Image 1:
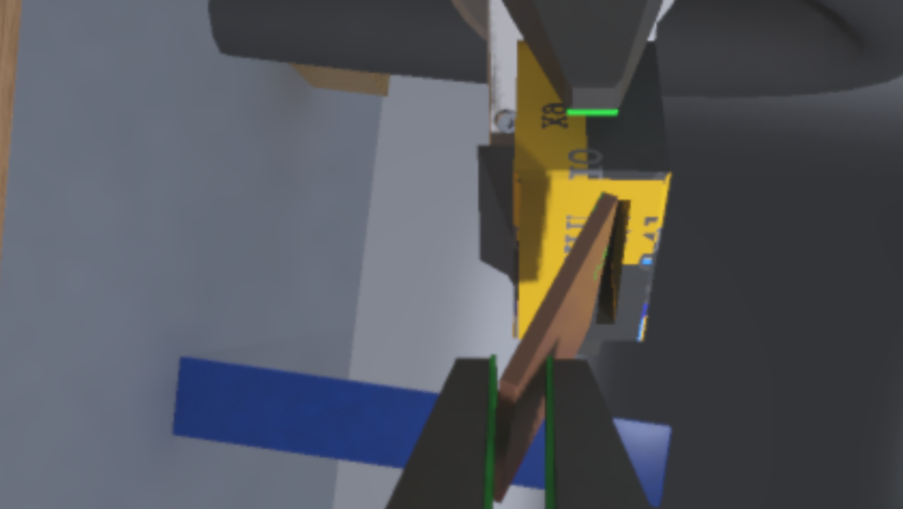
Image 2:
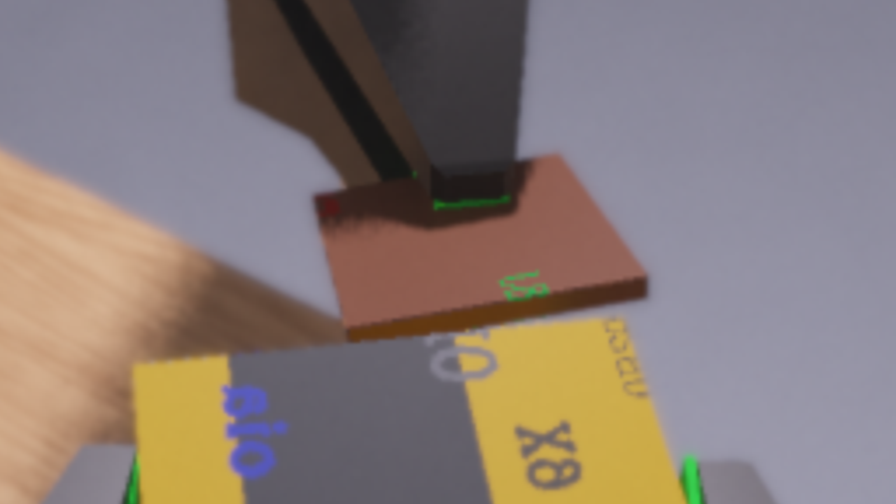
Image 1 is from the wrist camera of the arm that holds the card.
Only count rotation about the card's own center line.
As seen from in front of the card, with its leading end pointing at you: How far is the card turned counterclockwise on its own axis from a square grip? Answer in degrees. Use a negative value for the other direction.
5
